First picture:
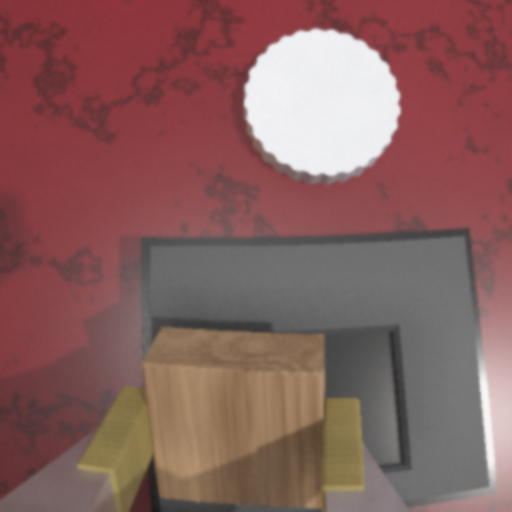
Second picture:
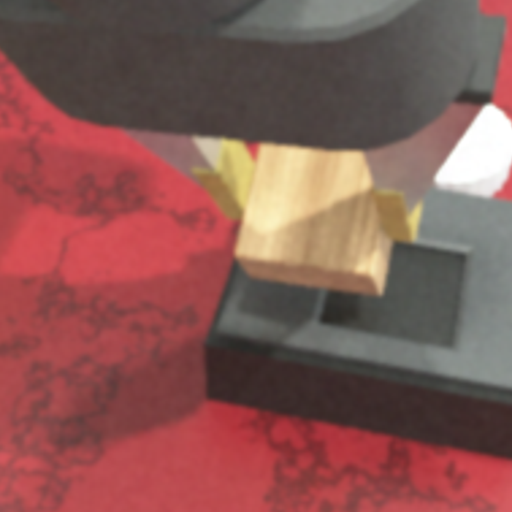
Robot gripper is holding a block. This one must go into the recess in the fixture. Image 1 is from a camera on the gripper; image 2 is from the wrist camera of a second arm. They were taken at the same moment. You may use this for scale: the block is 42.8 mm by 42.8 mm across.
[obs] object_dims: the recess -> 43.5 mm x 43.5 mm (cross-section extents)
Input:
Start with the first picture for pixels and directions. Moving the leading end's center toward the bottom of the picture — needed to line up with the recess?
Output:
Yes
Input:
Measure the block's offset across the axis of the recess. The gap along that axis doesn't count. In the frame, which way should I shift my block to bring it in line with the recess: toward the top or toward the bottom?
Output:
bottom
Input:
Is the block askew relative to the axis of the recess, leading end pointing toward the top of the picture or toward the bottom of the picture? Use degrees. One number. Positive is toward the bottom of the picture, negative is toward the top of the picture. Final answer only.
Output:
-28
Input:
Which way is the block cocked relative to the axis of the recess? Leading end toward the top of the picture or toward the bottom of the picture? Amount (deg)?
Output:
Up, 28°
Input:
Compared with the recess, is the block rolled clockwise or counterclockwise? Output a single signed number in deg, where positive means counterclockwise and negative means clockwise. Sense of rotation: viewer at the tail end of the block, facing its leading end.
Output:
-2
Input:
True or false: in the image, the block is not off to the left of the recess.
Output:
False
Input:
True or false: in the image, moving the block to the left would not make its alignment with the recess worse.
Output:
False
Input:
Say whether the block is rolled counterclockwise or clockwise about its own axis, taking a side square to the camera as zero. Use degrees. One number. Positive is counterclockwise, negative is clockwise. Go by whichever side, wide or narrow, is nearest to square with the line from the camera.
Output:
14
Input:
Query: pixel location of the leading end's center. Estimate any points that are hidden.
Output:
[245, 398]
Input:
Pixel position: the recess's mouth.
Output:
[328, 404]
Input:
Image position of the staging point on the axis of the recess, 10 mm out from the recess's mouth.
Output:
[333, 407]
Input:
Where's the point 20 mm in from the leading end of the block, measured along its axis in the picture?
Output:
[236, 438]
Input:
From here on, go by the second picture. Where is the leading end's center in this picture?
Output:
[328, 223]
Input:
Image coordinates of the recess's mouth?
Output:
[395, 284]
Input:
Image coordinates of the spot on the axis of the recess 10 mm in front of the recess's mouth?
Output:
[399, 263]
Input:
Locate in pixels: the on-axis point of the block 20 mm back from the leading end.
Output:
[317, 200]
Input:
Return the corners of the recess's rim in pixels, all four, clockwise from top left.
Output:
[342, 228], [467, 250], [453, 346], [318, 321]
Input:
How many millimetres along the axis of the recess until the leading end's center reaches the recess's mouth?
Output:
17.6 mm
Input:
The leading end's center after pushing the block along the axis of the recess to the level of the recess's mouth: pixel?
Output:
[325, 261]
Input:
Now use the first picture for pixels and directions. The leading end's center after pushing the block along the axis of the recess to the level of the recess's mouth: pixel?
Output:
[245, 394]
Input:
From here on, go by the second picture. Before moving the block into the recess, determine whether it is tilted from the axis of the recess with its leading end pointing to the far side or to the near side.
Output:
Far side
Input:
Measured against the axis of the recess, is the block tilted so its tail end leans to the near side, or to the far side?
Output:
Near side
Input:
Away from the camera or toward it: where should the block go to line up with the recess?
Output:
Toward it
